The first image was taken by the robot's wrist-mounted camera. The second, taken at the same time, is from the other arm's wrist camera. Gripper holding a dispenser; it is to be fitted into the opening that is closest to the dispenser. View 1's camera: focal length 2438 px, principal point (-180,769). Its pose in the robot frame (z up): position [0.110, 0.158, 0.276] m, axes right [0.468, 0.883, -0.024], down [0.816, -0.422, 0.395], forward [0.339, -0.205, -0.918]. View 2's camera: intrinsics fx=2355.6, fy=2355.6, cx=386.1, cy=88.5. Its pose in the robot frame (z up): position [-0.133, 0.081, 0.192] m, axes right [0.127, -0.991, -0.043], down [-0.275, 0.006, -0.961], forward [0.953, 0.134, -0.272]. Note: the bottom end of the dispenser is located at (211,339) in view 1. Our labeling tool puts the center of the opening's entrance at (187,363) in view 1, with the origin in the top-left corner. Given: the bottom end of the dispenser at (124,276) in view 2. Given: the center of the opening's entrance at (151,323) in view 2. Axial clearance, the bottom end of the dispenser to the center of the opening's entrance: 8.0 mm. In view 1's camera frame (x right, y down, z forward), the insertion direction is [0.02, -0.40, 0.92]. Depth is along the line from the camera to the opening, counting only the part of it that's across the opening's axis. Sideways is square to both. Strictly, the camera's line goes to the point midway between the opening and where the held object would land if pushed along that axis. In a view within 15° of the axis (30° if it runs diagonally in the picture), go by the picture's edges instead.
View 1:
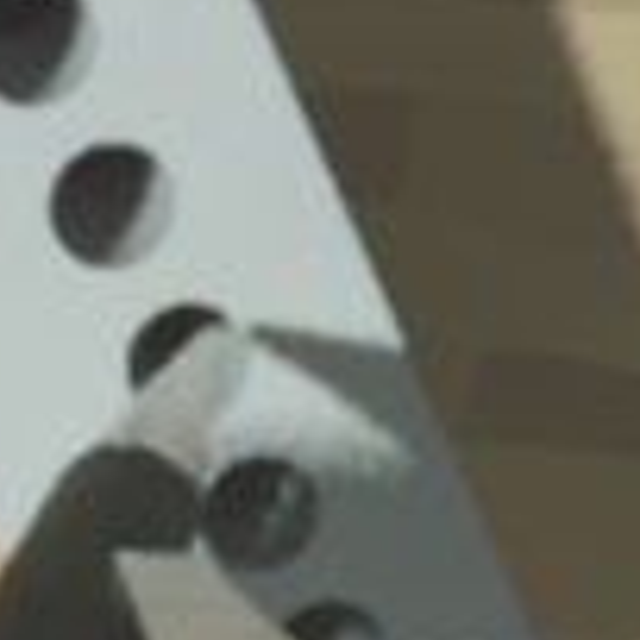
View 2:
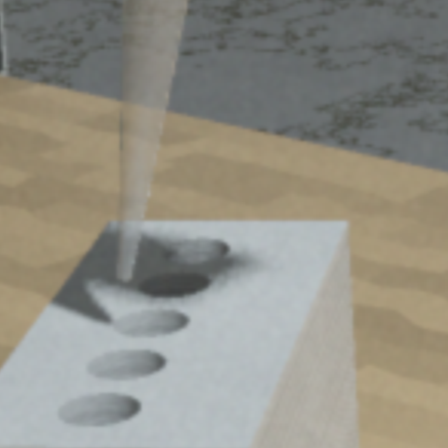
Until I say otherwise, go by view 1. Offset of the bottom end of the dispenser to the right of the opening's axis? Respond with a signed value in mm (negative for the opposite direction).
2.6
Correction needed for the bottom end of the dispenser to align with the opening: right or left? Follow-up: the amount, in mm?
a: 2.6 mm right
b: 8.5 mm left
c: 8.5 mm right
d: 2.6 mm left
d
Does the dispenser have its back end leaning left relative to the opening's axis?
yes
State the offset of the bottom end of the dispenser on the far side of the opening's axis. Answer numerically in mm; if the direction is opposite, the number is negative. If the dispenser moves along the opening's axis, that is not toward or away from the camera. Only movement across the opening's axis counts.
-3.0
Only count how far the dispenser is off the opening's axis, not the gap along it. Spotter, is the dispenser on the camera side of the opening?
Yes
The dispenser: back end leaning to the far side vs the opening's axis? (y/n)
no
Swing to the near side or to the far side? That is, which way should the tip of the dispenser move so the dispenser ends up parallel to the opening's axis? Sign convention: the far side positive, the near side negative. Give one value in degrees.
-6.8
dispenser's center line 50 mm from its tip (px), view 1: (124,515)
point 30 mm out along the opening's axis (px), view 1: (234,463)
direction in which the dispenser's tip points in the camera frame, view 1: [0.25, -0.38, 0.89]
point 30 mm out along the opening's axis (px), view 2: (136,116)
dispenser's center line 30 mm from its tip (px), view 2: (146,78)
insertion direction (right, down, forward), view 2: [0.04, 0.96, 0.27]
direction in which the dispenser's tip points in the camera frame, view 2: [-0.14, 0.91, 0.40]
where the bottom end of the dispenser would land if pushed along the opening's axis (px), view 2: (128,331)
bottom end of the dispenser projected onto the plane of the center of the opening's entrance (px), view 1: (200,317)
